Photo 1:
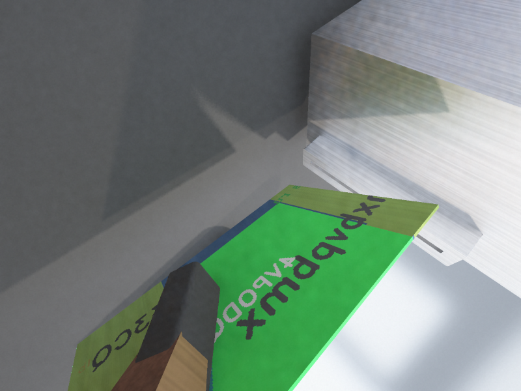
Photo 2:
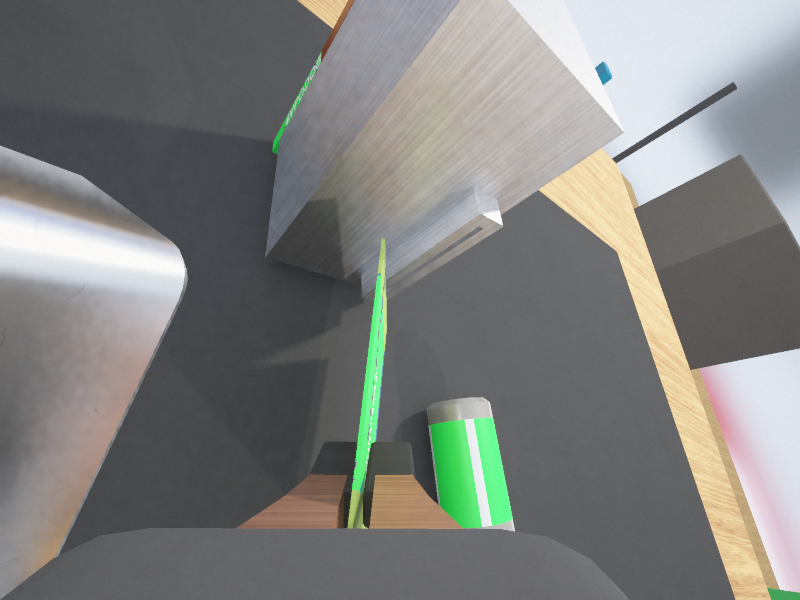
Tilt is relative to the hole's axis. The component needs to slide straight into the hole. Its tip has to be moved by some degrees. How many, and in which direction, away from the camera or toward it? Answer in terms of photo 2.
6 degrees, toward the camera.

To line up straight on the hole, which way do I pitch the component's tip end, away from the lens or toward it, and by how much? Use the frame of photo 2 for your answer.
Toward the lens, 6°

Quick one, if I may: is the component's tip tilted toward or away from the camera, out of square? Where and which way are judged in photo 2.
Away

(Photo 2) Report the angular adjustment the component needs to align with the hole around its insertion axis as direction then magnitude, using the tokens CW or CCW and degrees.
CW 36

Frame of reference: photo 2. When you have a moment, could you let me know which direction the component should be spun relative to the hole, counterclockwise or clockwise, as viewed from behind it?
Clockwise

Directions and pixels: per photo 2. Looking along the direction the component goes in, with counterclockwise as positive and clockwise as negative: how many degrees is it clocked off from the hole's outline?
36°

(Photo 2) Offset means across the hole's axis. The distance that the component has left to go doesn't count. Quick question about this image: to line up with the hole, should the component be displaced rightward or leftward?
It should be displaced rightward.

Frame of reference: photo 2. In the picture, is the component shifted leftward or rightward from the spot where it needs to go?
It's shifted leftward.

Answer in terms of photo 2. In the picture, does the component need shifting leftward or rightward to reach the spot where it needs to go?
It needs shifting rightward.

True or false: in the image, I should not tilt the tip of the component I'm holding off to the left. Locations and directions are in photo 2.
False

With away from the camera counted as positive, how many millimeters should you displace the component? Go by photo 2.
4.0 mm

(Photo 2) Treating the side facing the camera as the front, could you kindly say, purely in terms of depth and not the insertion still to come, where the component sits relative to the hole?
In front of it

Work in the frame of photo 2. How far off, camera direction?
4.0 mm too close to the camera.
